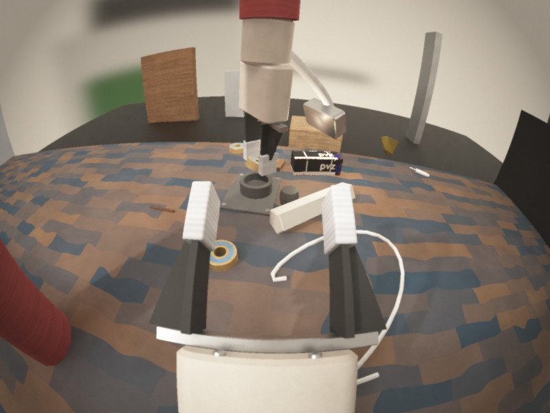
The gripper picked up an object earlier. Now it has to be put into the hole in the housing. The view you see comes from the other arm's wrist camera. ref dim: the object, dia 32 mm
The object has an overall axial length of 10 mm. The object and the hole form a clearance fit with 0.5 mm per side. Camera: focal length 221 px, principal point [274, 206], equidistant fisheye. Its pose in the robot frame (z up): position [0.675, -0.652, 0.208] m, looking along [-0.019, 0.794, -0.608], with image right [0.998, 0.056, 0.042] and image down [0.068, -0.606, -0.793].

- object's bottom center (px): [256, 168]
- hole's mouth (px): [256, 179]
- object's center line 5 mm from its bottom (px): [257, 165]
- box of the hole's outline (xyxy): [243, 173, 268, 186]
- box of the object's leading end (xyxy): [245, 163, 267, 174]
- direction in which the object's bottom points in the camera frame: [-0.41, 0.84, 0.36]
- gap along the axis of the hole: 11.8 mm
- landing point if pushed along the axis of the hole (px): [256, 176]
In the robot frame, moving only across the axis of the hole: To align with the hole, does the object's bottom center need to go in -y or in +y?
-y
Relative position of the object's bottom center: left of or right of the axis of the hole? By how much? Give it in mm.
right, 0.7 mm
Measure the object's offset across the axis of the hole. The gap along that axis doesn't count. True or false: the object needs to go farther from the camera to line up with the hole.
False
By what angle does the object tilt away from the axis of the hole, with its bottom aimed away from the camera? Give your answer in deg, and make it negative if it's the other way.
-13
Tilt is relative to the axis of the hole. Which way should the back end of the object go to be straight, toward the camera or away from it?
Toward the camera, by 13°.
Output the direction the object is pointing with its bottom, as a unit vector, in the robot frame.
[-0.36, -0.25, -0.90]
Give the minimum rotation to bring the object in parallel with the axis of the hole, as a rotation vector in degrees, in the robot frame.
[15, -21, 0]
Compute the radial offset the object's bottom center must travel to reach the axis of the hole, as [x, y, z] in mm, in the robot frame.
[0.4, -8.3, 0.0]
